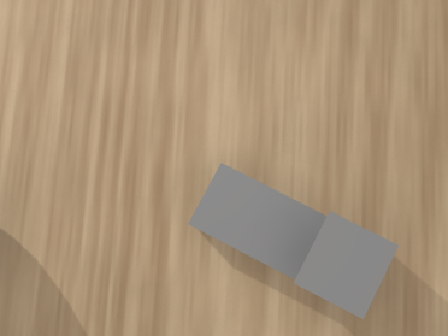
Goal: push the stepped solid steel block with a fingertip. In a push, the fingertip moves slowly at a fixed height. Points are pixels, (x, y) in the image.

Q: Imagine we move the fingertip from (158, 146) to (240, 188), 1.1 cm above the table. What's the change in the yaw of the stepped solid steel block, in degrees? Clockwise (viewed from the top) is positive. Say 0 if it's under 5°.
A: 0
